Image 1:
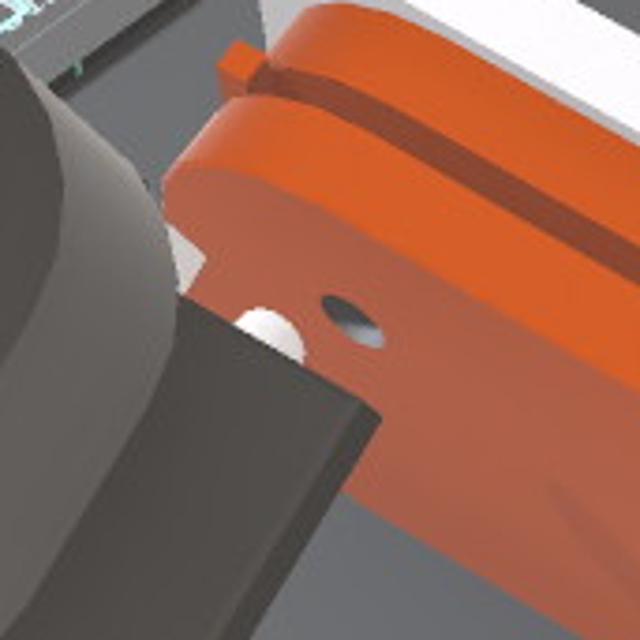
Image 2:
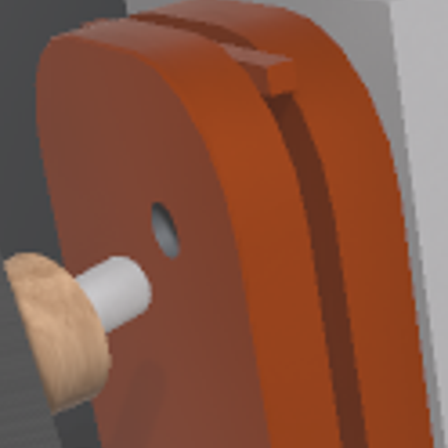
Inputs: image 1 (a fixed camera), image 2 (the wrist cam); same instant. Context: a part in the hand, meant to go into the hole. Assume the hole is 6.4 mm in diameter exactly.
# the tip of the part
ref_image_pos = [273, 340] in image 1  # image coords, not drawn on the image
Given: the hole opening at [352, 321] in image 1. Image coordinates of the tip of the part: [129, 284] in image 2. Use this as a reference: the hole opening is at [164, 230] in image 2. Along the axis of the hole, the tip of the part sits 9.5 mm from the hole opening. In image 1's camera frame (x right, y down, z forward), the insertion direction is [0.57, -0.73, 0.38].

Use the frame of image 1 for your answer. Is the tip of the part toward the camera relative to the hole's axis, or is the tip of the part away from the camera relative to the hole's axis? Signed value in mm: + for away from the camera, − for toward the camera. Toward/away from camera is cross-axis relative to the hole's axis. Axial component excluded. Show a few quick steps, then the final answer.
Image 1: leading end at [273, 340], hole at [352, 321]
Image 2: leading end at [129, 284], hole at [164, 230]
Let g be the gap along the axis, d the offset away from image 1's camera, and s the offset to the right in image 1
s ≈ -4.0 mm
In image 1 it looks 5.0 mm out along the axis: 0.93 g + 0.36 d = 5.0
In image 2 it looks 4.0 mm across the axis (down is positive): -0.65 d + 0.76 s = 4.0
Solving: g = 9.6 mm, d = -10.8 mm
Final answer: -10.8
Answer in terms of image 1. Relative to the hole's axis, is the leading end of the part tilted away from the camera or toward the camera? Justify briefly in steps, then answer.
If it were straight, the part would be seen about 70° from end-on
It's seen about 50° from end-on
Its back end leans 70 - 50 = 20° toward the camera, so its leading end points away from the camera
Final answer: Away
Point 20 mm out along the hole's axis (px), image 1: [207, 504]
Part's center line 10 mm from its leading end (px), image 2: [55, 325]
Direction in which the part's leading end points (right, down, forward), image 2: [0.76, -0.38, 0.53]
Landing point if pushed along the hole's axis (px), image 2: [214, 256]
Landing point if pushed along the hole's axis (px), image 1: [343, 252]
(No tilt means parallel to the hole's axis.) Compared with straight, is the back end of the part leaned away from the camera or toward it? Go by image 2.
Toward the camera
